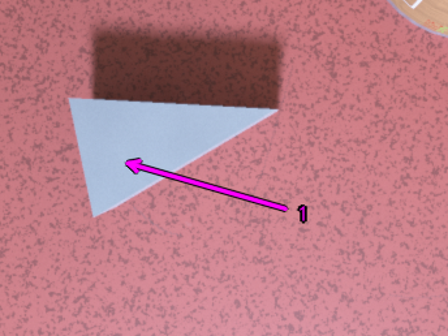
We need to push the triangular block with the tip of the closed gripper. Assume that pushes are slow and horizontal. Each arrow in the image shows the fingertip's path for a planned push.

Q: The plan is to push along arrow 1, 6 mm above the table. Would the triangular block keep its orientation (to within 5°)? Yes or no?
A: No
